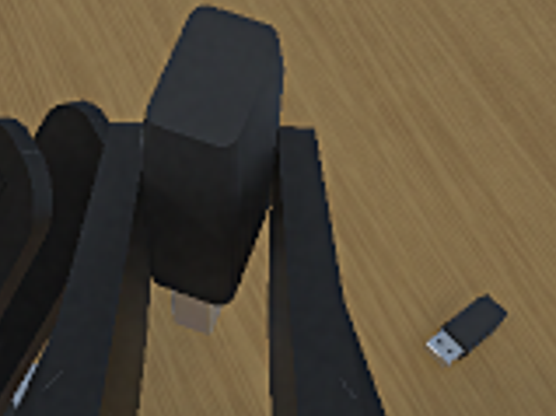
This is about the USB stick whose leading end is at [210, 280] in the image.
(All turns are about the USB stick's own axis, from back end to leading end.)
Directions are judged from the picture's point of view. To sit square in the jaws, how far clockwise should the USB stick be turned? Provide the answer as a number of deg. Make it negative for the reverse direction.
-19
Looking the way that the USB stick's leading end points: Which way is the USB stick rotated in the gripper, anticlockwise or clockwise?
Clockwise
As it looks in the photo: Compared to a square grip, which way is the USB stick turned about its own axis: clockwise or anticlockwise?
Clockwise
